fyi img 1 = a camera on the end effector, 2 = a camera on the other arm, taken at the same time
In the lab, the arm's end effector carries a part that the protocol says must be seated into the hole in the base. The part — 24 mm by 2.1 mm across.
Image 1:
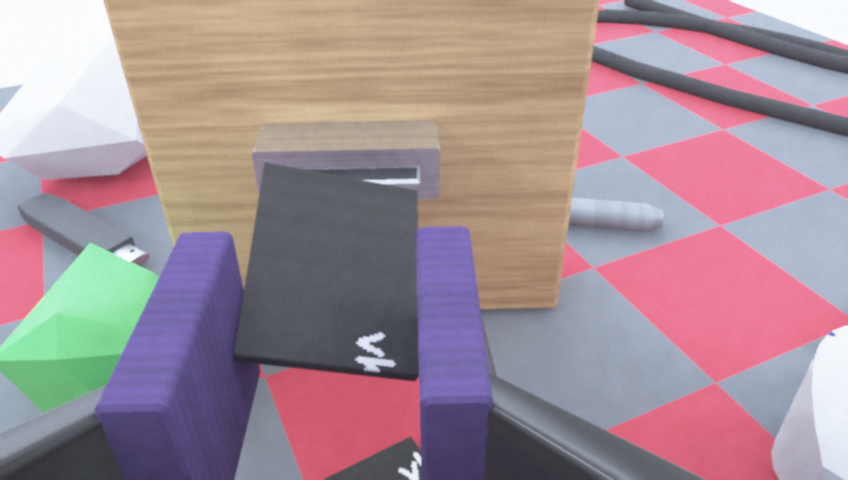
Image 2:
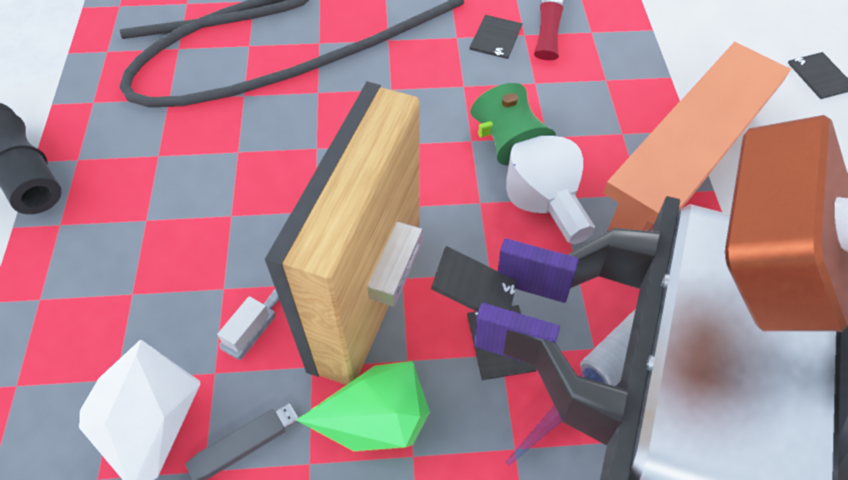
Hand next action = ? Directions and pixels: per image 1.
Swing the part's rear end 3.0° left and 17.6° to the near side, pivoting on its leading end. Twist it 17.7° counterclockwise, as seen from its rear end. Shift the part 1 mm right and 7 mm to the far side. Then guide it straight in.
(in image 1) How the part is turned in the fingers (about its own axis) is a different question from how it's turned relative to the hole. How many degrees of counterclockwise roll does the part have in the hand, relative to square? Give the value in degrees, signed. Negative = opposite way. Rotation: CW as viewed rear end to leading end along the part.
-17.6
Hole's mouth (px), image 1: [348, 176]
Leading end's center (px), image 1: [341, 179]
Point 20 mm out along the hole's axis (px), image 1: [339, 244]
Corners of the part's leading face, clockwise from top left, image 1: [264, 161], [417, 189], [413, 197], [263, 169]
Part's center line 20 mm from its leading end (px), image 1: [334, 289]
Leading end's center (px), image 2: [438, 266]
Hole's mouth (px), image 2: [408, 267]
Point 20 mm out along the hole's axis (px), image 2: [456, 282]
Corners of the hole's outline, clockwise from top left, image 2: [418, 241], [418, 244], [397, 294], [397, 291]
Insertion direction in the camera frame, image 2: [-0.94, -0.28, 0.17]
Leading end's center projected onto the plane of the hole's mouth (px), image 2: [408, 257]
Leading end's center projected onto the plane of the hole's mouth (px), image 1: [347, 142]
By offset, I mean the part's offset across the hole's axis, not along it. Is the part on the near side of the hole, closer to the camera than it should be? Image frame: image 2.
Yes
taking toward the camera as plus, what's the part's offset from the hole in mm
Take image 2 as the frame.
+6 mm
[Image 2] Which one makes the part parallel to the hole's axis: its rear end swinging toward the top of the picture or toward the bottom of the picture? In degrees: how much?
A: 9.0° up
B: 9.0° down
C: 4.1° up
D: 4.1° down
A
